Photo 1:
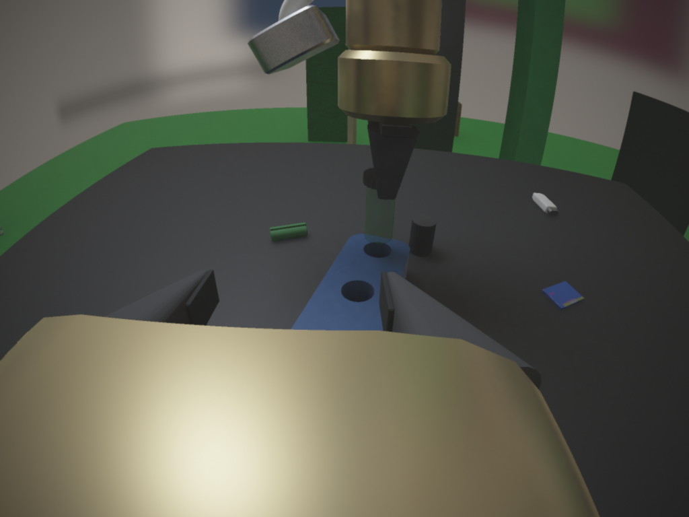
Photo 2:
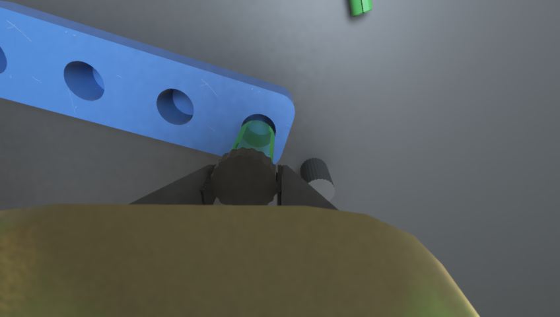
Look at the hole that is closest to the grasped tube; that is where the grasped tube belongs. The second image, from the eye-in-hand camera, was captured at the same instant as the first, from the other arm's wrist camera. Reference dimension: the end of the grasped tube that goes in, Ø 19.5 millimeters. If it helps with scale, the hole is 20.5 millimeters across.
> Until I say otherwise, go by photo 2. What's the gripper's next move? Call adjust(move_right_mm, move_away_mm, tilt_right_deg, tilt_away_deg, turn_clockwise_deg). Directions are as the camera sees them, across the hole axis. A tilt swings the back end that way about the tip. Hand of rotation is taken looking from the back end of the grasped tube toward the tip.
adjust(-0.1, 0.3, 0, 0, 0)
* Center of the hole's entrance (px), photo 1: (377, 249)
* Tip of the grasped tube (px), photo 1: (378, 237)
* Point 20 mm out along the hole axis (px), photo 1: (379, 225)
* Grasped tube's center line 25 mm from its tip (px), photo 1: (380, 205)
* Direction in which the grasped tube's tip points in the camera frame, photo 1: [0.00, 0.81, 0.58]
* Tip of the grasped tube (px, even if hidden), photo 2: (256, 137)
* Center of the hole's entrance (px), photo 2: (258, 131)
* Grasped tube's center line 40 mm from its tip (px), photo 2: (247, 174)
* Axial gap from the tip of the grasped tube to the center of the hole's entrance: 10.1 mm
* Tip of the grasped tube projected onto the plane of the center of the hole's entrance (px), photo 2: (258, 130)
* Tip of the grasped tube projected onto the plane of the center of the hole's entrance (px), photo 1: (377, 249)
